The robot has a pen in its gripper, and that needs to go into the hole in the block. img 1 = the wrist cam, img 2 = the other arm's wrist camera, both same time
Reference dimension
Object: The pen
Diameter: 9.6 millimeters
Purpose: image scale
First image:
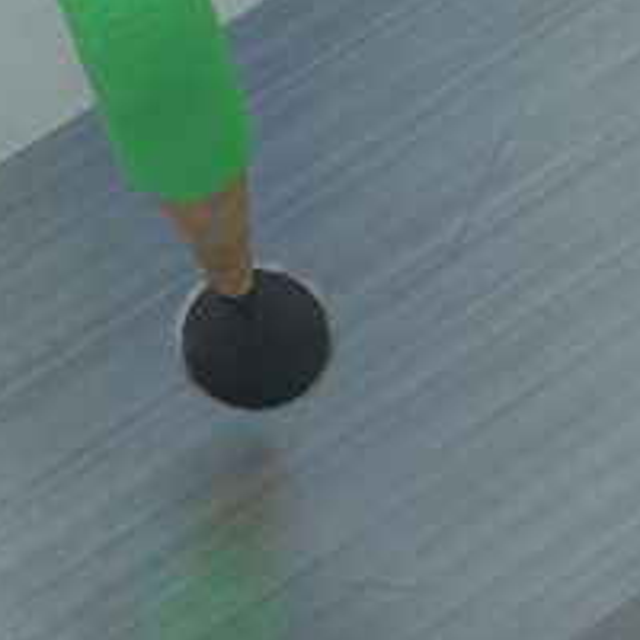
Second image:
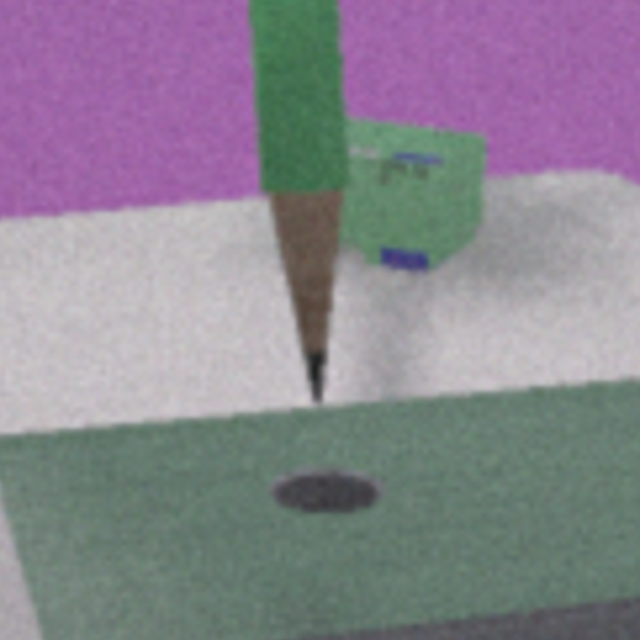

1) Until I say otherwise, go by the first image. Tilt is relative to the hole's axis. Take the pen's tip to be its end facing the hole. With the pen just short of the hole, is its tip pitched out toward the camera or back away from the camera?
Out toward the camera

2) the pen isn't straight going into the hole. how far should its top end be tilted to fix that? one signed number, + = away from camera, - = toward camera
-10°

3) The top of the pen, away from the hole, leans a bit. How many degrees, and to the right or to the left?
7° to the left

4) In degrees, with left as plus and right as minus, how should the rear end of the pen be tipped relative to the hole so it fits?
-7°

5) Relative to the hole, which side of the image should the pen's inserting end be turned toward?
Left

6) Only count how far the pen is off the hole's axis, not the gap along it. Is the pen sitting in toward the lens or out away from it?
in

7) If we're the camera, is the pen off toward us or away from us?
toward us
